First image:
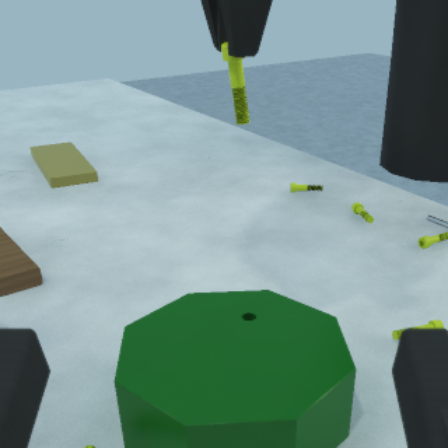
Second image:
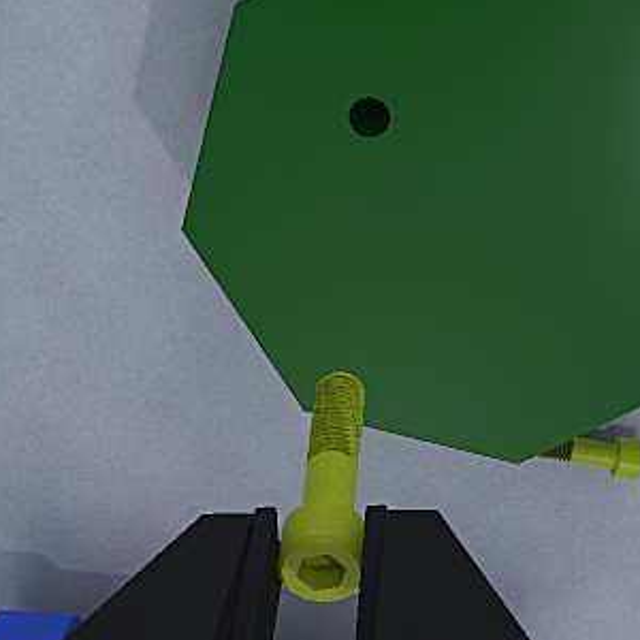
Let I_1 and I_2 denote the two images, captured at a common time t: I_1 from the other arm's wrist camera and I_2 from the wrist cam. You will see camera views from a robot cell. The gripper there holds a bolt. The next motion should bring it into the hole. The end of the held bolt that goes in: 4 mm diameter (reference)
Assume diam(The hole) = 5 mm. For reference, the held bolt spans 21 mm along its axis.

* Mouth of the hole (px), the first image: (248, 316)
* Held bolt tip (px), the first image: (243, 122)
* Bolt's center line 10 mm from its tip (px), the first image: (238, 85)
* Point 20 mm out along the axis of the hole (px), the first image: (248, 264)
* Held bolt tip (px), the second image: (340, 390)
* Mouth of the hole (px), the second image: (369, 117)
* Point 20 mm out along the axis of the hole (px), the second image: (361, 176)
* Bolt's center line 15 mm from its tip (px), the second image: (327, 515)
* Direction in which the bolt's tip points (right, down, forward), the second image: [0.00, -0.53, 0.85]
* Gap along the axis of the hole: 64.6 mm
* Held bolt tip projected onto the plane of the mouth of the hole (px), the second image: (372, 129)
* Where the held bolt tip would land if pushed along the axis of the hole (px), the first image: (245, 318)
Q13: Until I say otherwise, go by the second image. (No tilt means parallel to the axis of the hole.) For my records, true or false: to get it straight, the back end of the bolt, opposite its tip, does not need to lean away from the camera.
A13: True
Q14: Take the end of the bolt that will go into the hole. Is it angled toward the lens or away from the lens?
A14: Toward the lens
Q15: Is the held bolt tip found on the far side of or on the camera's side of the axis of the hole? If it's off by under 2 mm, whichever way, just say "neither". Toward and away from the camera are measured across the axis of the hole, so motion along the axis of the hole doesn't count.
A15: neither
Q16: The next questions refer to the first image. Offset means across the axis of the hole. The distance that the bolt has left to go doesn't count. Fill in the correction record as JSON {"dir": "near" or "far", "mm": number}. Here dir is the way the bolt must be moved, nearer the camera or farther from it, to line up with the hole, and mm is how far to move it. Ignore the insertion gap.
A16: {"dir": "far", "mm": 0.8}
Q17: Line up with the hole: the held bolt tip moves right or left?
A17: Right
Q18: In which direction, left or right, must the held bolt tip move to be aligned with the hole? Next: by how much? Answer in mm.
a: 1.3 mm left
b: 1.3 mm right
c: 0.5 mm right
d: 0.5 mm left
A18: b
